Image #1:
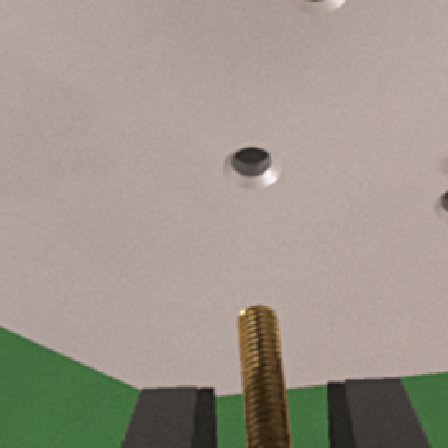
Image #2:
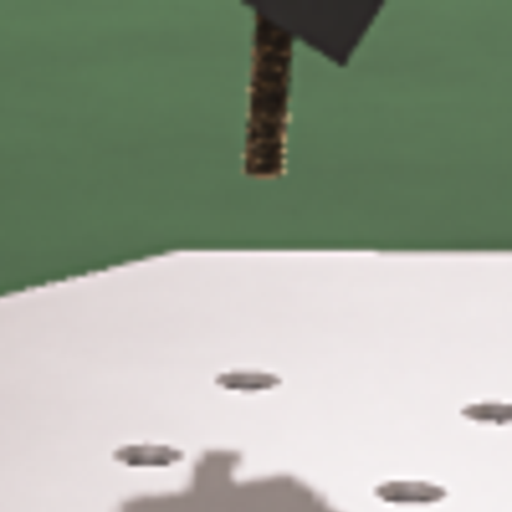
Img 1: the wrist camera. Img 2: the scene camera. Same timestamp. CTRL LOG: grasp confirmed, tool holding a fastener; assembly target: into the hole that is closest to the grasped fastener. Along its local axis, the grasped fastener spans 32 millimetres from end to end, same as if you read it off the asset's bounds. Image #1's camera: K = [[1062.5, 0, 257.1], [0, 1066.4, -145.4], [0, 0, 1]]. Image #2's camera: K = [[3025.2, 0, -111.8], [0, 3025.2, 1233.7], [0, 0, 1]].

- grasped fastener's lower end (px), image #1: (257, 318)
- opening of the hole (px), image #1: (251, 168)
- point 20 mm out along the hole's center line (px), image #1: (254, 264)
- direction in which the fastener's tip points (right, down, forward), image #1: [-0.08, -0.45, 0.89]
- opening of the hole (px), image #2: (247, 380)
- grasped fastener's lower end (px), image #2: (263, 173)
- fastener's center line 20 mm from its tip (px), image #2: (274, 27)
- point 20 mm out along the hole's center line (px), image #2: (254, 244)
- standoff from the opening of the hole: 30.1 mm
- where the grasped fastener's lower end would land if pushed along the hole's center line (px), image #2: (252, 381)
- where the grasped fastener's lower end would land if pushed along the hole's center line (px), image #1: (252, 164)

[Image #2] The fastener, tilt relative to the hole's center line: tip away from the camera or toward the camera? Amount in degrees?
away, 3 deg

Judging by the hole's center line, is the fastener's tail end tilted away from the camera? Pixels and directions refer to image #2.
no

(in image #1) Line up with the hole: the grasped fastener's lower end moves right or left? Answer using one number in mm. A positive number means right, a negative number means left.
-0.1

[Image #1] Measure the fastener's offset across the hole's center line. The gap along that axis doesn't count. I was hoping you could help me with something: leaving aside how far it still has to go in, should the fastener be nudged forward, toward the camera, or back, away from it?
back

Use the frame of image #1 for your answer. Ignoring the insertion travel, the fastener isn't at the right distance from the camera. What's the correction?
Move it farther from the camera.
